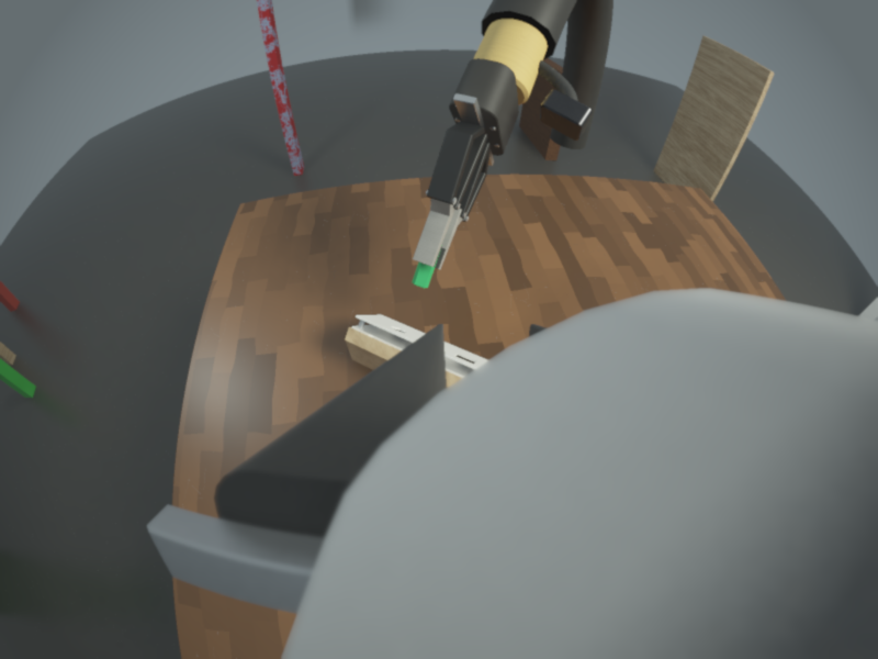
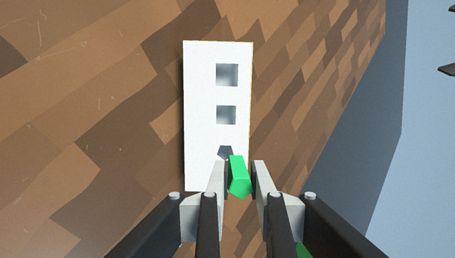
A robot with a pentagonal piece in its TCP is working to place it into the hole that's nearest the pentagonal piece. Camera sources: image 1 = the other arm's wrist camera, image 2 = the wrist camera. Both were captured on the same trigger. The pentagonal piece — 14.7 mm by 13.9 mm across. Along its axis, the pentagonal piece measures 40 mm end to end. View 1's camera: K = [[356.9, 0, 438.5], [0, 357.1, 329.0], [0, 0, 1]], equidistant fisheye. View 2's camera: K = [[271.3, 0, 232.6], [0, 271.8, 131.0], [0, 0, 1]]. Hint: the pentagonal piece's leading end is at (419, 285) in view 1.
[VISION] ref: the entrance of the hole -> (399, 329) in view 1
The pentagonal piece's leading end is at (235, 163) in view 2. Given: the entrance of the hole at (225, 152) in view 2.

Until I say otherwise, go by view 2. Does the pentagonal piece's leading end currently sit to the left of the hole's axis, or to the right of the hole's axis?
Right

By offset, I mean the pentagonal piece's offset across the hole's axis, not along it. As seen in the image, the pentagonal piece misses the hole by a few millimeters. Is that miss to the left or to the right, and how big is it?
To the right, 8.5 mm

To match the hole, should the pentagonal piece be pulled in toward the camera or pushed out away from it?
Pushed out

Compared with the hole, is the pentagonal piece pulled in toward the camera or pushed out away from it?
Pulled in
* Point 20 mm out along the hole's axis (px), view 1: (406, 309)
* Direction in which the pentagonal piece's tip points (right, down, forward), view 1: [-0.32, 0.92, 0.21]
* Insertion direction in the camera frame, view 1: [-0.35, 0.93, 0.14]
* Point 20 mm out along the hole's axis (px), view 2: (224, 160)
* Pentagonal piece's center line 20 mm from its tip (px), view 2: (238, 174)
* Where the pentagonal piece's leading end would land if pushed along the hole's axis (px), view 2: (235, 145)
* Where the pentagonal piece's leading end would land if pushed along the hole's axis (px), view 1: (402, 333)
